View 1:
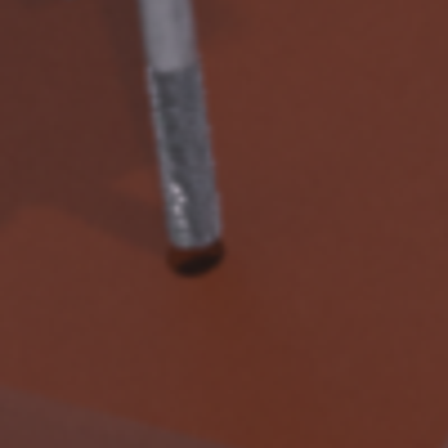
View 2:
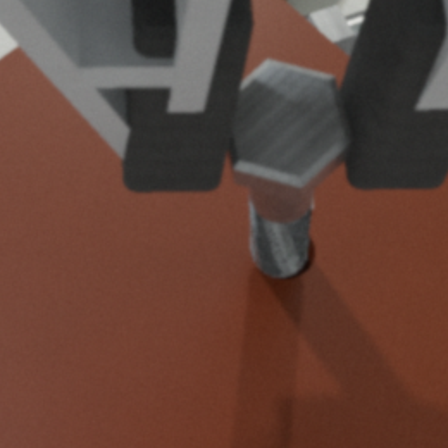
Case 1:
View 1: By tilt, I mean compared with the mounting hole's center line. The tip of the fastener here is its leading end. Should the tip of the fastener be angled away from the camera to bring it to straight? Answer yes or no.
yes
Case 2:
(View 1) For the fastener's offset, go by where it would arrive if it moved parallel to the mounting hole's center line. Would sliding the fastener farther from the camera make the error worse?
Yes
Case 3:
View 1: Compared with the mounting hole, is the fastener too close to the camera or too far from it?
Too far
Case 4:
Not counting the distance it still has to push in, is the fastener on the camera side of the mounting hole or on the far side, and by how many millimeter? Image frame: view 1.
On the far side, 1.1 mm.
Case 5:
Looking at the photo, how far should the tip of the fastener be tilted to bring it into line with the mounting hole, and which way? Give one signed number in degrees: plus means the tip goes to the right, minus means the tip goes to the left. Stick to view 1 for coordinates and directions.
5°
